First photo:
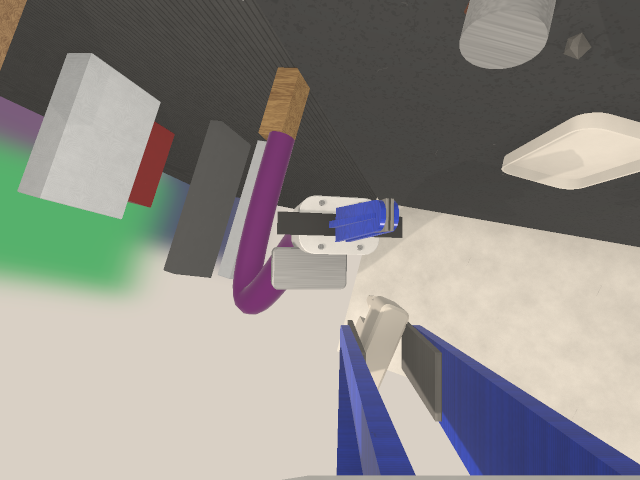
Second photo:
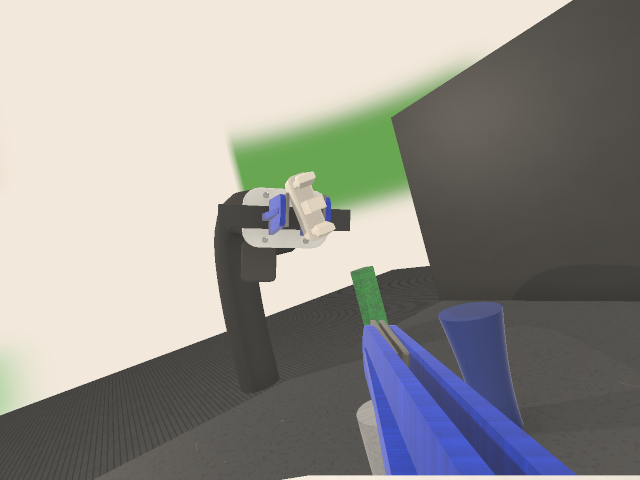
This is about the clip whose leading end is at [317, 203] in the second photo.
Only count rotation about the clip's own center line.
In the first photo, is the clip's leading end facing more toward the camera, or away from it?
away

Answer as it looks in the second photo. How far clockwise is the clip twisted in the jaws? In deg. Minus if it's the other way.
-23

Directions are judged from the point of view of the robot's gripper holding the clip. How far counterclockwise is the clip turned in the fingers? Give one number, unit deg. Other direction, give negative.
-23

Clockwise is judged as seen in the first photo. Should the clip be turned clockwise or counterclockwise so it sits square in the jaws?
counterclockwise
